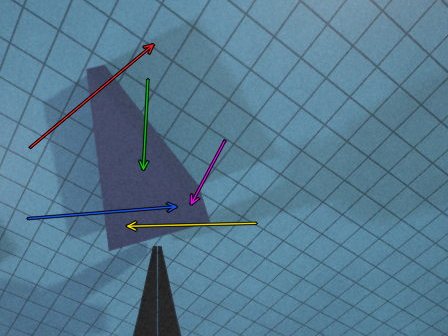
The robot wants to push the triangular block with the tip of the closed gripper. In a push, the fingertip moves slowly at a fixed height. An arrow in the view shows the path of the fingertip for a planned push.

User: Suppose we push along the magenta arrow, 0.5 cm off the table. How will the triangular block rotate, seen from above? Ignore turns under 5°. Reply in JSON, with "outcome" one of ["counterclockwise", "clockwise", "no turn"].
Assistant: {"outcome": "clockwise"}

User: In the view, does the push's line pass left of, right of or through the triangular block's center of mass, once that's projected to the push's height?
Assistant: Right of it

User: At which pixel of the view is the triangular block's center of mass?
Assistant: [140, 173]
